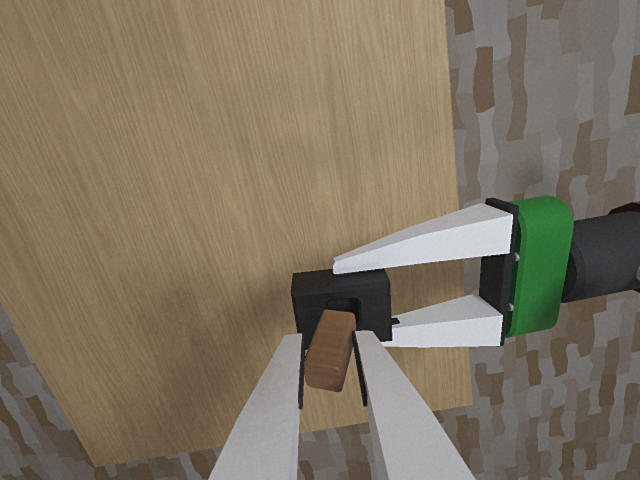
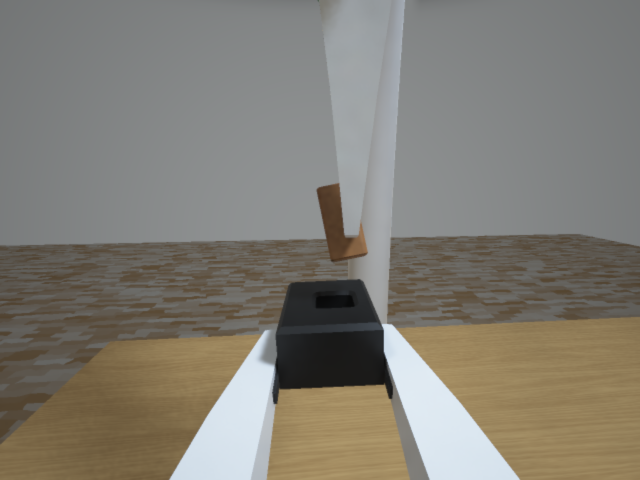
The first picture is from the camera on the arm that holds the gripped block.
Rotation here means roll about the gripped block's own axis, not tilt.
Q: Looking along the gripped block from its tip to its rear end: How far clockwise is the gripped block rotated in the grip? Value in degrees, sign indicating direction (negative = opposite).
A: 4
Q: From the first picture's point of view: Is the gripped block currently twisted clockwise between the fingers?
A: no
